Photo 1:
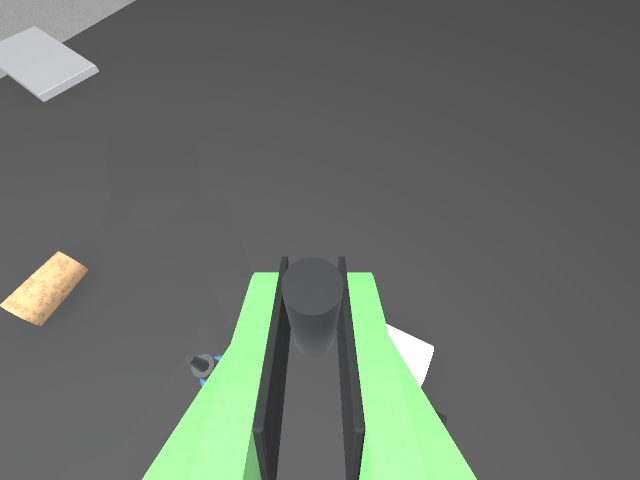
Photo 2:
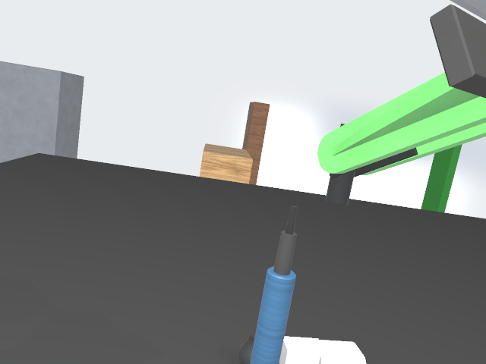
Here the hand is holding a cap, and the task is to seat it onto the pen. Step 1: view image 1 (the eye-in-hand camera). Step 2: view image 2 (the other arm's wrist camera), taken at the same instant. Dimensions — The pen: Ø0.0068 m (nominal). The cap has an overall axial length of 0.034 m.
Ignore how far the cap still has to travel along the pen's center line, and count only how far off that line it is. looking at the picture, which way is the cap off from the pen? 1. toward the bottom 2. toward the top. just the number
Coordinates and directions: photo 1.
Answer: 2
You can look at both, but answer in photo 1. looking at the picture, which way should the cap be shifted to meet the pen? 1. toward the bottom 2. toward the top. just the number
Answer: 1
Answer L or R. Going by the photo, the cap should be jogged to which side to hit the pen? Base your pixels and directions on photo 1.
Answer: L
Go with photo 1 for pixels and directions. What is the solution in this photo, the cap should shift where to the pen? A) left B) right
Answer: A
